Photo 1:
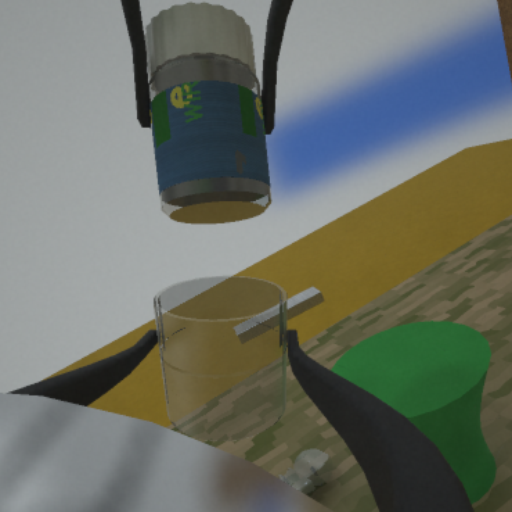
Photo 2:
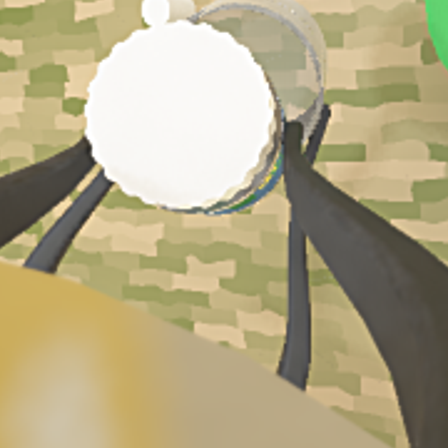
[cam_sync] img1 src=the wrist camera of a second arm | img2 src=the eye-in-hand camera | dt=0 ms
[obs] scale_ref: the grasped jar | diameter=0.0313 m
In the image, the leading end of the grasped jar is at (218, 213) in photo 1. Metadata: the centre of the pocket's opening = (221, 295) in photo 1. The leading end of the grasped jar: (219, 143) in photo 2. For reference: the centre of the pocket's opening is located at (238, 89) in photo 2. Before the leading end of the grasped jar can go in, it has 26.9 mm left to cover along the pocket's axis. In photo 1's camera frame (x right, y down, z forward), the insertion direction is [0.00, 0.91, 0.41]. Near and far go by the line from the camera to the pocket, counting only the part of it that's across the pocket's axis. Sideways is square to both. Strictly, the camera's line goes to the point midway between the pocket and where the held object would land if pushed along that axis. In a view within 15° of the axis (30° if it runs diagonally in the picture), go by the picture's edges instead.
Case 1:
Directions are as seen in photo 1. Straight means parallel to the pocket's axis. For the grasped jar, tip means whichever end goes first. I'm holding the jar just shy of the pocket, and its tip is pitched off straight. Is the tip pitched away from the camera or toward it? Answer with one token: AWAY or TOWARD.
TOWARD
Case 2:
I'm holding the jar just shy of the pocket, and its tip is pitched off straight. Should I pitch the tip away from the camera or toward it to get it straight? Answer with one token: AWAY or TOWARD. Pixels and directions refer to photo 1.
AWAY
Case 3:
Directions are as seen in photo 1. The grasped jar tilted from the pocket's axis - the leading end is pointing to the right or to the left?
Right
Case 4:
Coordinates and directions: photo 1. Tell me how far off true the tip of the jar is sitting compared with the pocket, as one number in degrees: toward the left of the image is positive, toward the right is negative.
-3°
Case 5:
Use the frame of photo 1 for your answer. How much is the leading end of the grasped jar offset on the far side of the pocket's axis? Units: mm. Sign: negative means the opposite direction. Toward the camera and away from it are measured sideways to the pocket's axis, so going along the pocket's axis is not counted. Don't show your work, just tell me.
-6.4
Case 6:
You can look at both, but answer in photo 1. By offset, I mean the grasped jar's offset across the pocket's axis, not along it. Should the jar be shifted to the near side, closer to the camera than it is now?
No
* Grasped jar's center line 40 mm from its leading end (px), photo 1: (202, 70)
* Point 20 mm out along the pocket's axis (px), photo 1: (217, 233)
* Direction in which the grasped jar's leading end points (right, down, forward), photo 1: [0.10, 0.99, 0.05]
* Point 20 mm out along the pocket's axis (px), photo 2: (226, 108)
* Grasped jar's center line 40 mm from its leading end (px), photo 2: (186, 119)
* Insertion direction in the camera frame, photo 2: [0.07, -0.28, 0.96]
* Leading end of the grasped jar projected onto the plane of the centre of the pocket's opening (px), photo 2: (236, 113)
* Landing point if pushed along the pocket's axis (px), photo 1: (223, 302)
